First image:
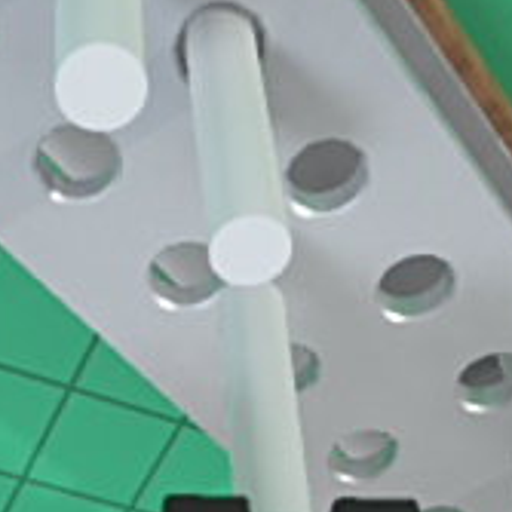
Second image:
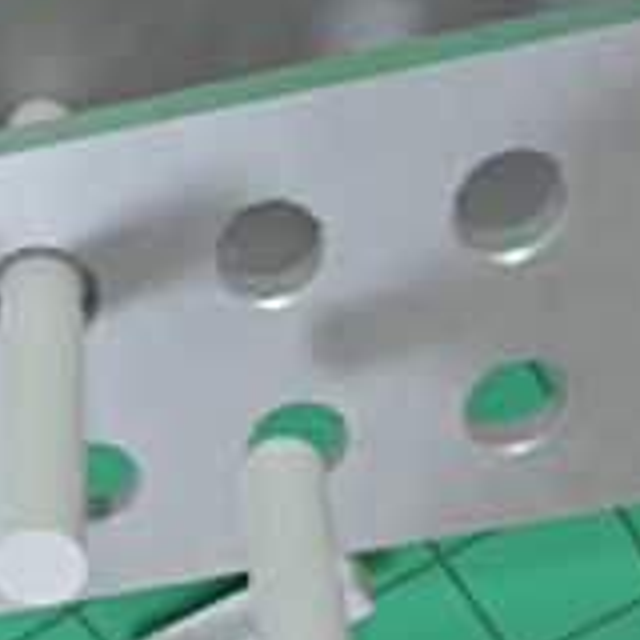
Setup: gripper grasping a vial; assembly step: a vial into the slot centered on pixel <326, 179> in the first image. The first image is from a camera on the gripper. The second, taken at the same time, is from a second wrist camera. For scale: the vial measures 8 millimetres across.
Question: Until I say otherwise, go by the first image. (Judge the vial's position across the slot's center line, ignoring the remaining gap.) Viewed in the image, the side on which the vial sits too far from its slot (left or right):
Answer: Left
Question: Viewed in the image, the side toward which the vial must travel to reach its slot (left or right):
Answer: Right
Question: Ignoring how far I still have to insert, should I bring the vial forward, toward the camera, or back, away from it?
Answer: I should bring it forward.
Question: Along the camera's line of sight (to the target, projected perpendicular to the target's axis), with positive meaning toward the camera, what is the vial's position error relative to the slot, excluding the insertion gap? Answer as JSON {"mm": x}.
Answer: {"mm": -3.6}
